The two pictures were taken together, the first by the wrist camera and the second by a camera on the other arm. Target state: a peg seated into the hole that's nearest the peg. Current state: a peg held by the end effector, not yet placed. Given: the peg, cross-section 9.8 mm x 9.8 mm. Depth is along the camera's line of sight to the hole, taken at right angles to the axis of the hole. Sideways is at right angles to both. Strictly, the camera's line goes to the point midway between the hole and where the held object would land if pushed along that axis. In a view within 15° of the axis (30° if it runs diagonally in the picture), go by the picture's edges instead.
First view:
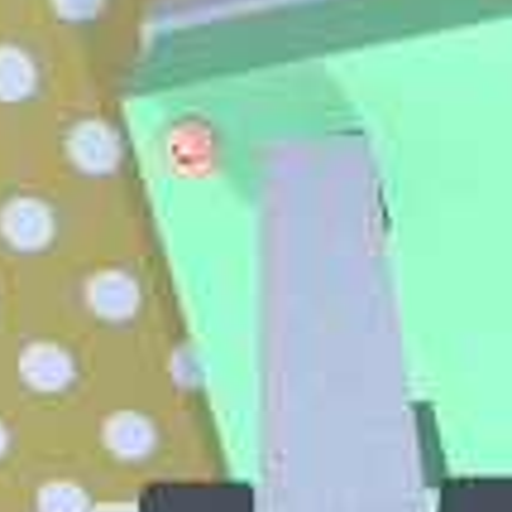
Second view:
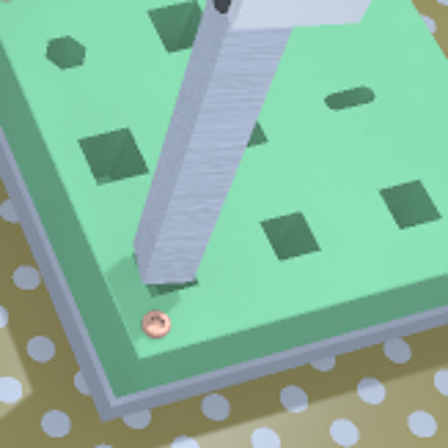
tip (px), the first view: [315, 188]
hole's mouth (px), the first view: [324, 189]
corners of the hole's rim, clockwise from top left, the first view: [257, 149], [365, 127], [391, 229], [285, 250]
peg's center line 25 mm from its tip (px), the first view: [323, 295]
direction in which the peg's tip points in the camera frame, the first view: [0.04, -0.32, 0.95]
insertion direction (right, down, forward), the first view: [0.16, -0.36, 0.92]
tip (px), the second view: [162, 262]
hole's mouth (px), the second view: [165, 268]
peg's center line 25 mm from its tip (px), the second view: [191, 180]
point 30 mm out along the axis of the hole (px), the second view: [210, 187]
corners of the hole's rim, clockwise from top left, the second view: [131, 253], [178, 241], [199, 284], [151, 297]
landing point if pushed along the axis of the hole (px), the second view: [157, 271]
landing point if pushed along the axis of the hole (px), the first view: [319, 173]
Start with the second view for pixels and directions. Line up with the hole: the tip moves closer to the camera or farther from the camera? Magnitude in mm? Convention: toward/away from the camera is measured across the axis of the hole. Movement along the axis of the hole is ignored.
1.3 mm farther
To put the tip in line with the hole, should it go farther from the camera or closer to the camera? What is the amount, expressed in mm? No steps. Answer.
1.3 mm farther
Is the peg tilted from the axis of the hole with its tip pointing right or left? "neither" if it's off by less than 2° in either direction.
right
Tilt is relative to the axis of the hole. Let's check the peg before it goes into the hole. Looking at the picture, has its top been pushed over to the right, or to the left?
Left
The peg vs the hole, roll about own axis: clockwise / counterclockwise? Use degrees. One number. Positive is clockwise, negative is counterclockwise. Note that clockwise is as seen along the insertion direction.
13
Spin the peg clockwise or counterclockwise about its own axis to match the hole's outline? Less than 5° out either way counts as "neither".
counterclockwise
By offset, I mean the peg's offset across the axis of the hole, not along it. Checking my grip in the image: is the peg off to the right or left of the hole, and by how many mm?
Left, 1.1 mm
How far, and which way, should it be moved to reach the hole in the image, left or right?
1.1 mm right
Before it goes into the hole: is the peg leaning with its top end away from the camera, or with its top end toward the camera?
away
